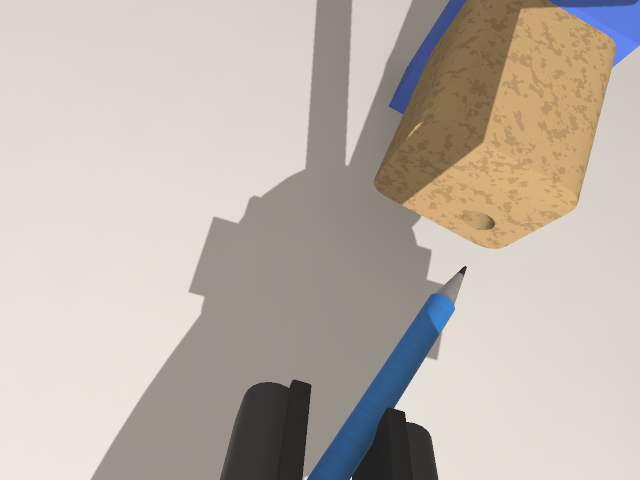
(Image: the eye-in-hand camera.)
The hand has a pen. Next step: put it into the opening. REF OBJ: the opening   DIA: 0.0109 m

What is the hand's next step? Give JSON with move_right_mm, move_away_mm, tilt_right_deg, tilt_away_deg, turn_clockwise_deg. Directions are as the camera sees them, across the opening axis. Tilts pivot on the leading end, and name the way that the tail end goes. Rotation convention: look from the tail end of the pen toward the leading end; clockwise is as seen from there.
{"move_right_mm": -0.9, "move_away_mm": 0.0, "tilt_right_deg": 11, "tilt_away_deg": 15, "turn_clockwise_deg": 0}
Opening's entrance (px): [478, 220]
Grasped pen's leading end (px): [465, 266]
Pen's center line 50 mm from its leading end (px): [387, 388]
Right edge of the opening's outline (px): [494, 225]
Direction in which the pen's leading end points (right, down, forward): [0.57, -0.62, 0.54]
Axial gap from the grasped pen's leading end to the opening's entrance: 17.6 mm
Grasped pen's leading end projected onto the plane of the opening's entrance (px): [480, 221]
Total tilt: 17.9°
